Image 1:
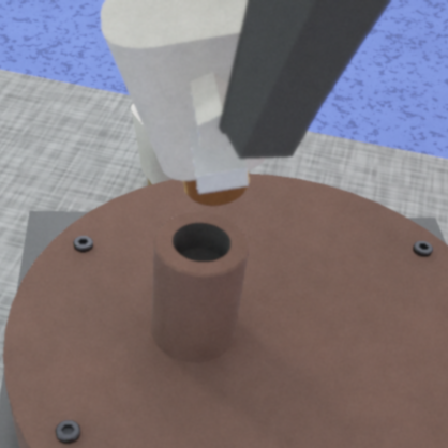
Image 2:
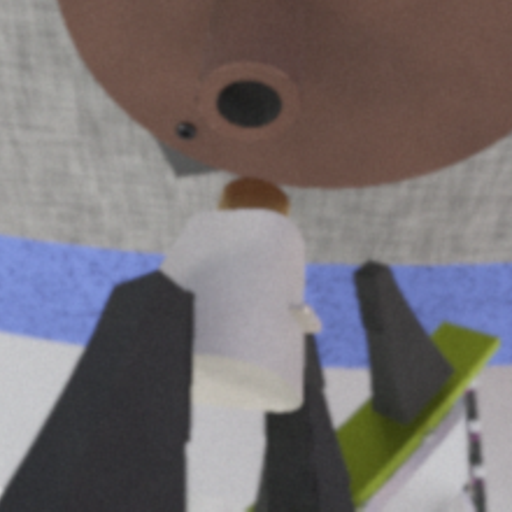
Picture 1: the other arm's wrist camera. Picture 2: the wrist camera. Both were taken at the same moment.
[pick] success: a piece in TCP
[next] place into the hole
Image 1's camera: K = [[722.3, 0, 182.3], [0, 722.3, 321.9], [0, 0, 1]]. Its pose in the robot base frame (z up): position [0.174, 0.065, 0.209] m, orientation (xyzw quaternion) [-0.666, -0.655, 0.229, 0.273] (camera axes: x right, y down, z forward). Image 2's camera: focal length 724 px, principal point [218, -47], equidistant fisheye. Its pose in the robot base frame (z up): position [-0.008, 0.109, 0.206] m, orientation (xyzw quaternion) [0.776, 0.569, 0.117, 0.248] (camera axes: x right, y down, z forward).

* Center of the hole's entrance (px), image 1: [201, 241]
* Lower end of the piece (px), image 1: [216, 185]
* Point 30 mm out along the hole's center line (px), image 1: [215, 102]
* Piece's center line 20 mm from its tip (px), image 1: [204, 81]
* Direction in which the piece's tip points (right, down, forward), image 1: [0.13, 0.63, 0.76]
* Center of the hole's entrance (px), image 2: [248, 104]
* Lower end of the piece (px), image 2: [256, 197]
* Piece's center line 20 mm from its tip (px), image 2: [224, 307]
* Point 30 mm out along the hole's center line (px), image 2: [233, 247]
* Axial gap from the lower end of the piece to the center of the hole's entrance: 17.1 mm
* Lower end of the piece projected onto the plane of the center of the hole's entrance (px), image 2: [262, 122]
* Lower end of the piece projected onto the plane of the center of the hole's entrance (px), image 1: [208, 258]
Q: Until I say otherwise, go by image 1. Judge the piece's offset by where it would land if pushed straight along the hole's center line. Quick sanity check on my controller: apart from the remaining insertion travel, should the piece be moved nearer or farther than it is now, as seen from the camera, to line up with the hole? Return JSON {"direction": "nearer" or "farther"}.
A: {"direction": "farther"}
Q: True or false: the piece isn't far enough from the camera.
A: True
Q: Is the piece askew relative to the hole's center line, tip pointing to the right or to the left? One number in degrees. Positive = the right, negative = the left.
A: 10
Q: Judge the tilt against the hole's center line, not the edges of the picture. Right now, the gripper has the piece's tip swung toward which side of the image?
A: Right
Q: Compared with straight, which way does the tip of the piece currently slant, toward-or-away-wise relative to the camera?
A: Away from the camera
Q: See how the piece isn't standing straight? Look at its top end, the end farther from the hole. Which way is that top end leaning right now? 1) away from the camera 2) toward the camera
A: 2
